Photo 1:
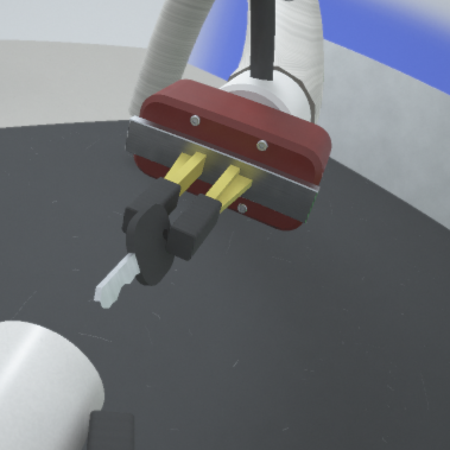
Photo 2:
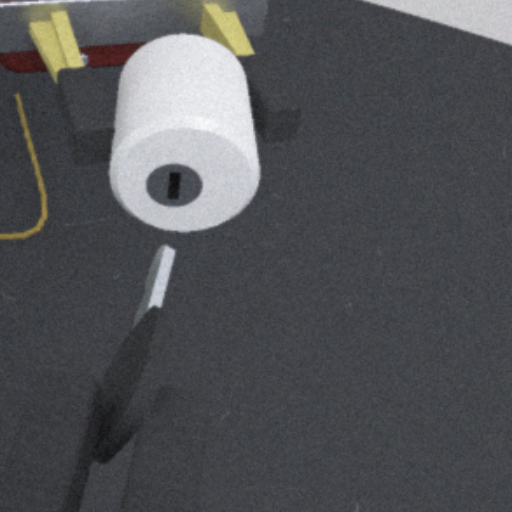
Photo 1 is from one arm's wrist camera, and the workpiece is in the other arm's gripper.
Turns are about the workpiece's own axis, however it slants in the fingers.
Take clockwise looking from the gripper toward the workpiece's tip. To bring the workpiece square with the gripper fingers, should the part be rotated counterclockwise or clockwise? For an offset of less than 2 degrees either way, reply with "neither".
Counterclockwise

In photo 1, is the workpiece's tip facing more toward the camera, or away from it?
Toward

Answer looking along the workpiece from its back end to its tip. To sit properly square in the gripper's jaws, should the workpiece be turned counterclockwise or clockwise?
Counterclockwise

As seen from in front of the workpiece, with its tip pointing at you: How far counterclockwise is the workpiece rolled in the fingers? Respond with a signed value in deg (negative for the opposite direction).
+27

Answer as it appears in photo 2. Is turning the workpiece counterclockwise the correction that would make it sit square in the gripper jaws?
Yes
